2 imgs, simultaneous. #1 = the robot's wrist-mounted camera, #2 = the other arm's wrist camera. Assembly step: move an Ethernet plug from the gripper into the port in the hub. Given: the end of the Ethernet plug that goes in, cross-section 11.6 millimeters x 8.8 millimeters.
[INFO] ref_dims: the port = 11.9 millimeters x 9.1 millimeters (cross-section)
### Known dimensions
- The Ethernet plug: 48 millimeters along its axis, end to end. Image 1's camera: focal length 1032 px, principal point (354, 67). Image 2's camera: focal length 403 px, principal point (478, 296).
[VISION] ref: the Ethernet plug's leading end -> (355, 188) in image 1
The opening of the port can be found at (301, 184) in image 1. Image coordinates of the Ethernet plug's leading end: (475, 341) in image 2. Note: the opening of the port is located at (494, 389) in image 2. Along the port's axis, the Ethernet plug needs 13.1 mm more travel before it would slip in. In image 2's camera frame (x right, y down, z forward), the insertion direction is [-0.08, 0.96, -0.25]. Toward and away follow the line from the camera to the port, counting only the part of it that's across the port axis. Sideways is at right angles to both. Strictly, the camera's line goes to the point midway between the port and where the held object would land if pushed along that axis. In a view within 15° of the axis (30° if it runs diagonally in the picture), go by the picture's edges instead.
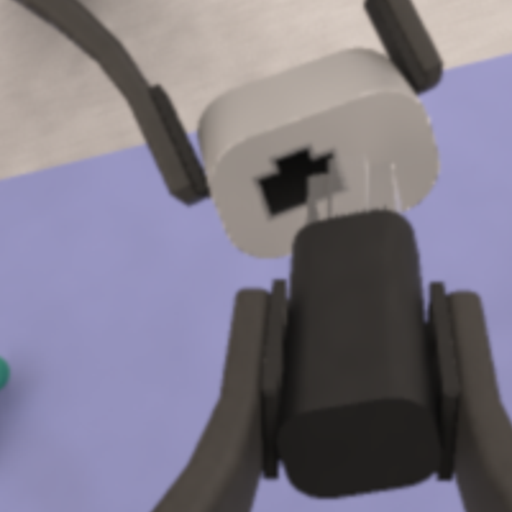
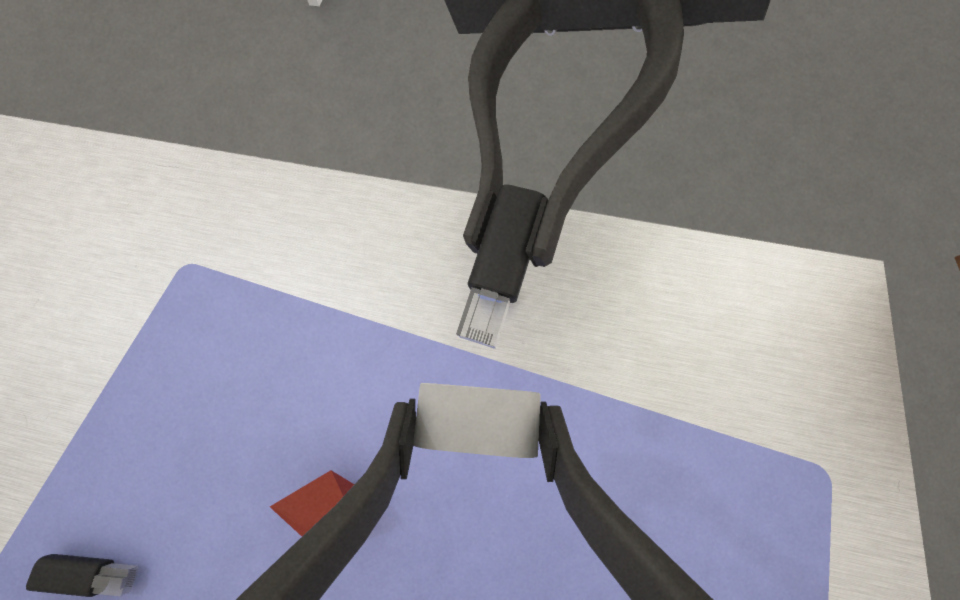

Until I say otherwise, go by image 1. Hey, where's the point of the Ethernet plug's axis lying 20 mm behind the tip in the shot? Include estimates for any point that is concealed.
(356, 274)
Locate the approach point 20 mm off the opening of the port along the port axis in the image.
(331, 256)
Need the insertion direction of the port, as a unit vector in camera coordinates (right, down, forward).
[-0.25, -0.38, 0.89]
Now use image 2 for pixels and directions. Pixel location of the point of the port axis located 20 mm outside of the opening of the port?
(499, 323)
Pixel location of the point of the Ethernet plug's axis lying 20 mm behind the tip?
(496, 279)
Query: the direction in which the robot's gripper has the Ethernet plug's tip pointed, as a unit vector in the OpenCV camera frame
[-0.31, 0.93, -0.19]
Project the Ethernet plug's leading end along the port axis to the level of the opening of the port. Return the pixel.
(472, 387)
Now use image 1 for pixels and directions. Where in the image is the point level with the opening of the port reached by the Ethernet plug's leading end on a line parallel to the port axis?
(333, 145)
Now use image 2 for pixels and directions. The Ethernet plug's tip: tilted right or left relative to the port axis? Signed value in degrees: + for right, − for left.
-13
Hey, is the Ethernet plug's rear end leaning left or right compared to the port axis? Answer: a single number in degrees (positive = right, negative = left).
+13
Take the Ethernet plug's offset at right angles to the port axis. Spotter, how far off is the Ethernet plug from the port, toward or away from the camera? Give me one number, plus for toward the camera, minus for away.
+4.1 mm
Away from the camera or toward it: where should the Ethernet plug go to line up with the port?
Away from it
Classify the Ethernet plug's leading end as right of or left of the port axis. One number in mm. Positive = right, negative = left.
-6.6
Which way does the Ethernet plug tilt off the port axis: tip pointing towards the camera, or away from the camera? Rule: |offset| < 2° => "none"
Away
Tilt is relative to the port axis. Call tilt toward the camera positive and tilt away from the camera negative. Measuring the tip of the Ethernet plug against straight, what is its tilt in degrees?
-3°
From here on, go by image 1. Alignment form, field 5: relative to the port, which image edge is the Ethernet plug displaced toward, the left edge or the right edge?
Right edge
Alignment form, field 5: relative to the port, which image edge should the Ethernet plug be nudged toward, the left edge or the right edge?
Left edge
